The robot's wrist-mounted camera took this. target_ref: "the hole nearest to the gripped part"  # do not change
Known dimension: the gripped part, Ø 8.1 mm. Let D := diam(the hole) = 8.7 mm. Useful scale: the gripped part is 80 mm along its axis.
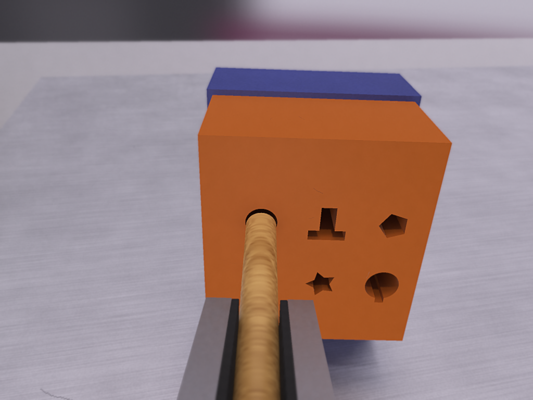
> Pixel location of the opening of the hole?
x=261, y=222
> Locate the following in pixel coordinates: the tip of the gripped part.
x=261, y=225
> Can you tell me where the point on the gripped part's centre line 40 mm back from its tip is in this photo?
x=258, y=340
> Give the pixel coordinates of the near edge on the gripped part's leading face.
x=261, y=212
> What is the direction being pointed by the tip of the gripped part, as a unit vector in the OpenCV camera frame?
[0.00, -0.50, 0.87]
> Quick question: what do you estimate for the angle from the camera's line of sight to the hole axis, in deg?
32.6°
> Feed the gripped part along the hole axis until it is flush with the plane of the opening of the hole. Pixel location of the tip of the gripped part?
x=261, y=223
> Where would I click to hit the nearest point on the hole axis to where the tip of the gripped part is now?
x=261, y=224
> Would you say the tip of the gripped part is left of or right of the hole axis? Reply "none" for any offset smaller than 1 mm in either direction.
none
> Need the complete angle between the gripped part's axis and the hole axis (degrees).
0.4°
